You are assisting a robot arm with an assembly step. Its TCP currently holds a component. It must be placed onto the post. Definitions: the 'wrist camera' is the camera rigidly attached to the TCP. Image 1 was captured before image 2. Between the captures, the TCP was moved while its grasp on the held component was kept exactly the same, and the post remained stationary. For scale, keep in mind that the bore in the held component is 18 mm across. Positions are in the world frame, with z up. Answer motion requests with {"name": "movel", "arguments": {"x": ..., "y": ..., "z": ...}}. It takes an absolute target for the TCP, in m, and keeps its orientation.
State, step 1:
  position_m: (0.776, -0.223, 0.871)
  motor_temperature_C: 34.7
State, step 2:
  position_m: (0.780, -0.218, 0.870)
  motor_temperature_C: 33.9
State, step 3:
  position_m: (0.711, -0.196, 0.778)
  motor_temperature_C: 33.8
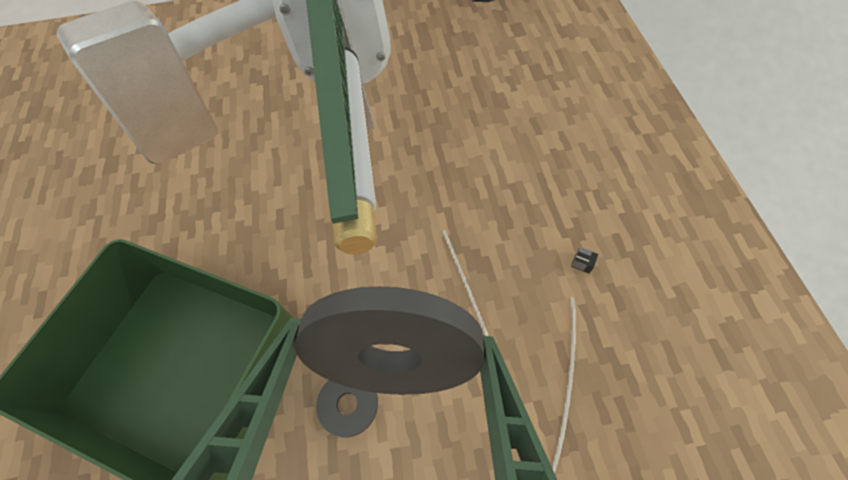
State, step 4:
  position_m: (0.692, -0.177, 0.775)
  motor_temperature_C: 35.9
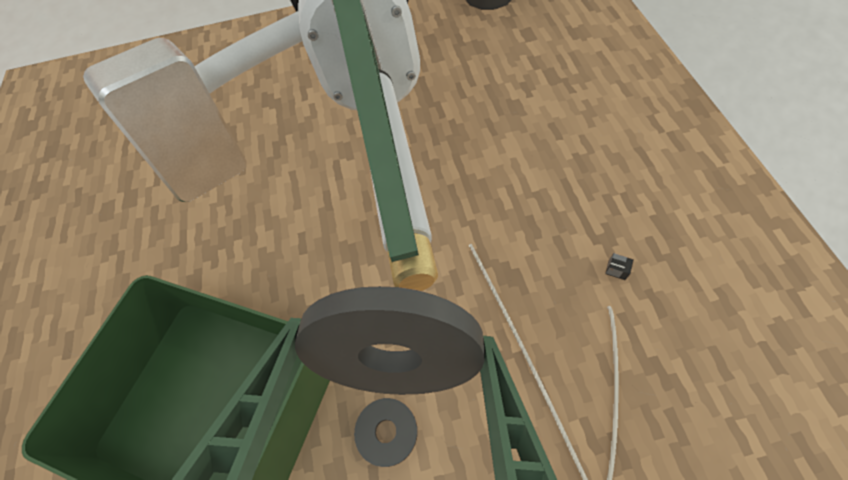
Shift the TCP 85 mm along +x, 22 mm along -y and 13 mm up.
{"name": "movel", "arguments": {"x": 0.777, "y": -0.199, "z": 0.788}}
